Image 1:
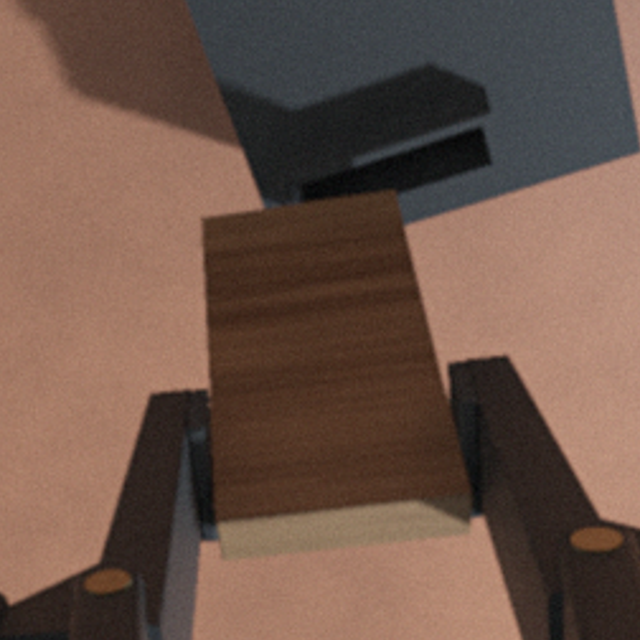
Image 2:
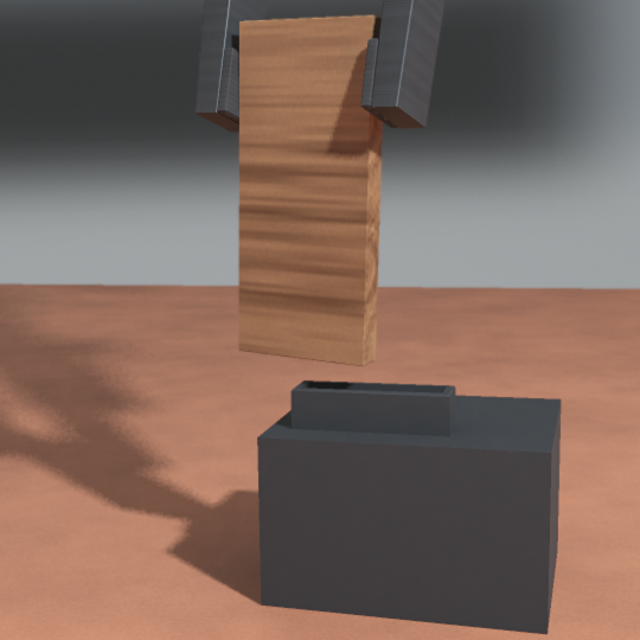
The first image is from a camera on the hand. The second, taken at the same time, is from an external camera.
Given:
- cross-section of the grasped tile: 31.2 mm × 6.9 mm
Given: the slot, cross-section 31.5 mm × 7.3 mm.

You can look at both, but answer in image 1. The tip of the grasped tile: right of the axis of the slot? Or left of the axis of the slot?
Left
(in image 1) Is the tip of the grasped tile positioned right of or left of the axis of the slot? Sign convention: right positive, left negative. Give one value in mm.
-15.4
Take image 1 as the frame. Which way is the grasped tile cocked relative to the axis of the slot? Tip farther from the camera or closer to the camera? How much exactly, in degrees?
2.1 degrees closer
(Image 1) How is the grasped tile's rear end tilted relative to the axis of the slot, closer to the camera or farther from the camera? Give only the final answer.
Farther
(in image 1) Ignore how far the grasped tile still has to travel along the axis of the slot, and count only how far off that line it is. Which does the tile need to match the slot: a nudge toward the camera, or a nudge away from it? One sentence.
It needs a nudge toward the camera.
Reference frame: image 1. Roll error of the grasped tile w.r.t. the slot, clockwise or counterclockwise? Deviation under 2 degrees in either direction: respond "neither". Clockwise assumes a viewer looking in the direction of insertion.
Clockwise
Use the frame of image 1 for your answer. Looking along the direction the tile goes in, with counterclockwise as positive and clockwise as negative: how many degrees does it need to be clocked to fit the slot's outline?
12.7°
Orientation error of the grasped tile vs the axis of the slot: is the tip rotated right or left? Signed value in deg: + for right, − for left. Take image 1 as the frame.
-2.9
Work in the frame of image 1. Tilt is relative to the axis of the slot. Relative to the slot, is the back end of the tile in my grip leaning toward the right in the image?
Yes
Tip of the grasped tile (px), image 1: x=298, y=222
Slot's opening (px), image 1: x=390, y=176
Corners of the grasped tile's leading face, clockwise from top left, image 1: x=201, y=217, x=395, y=189, x=396, y=227, x=206, y=253
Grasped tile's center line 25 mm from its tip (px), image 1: x=311, y=308
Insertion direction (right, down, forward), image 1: [0.08, -0.66, 0.75]
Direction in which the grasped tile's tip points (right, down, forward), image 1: [0.02, -0.68, 0.73]
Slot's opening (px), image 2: x=373, y=387
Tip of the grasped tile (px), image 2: x=305, y=355
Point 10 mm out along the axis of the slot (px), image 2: x=372, y=343
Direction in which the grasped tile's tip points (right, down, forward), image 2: [0.00, 0.97, 0.22]
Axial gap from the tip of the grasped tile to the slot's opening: 6.6 mm
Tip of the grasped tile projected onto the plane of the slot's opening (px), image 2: x=306, y=384
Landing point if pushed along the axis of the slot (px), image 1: x=298, y=202
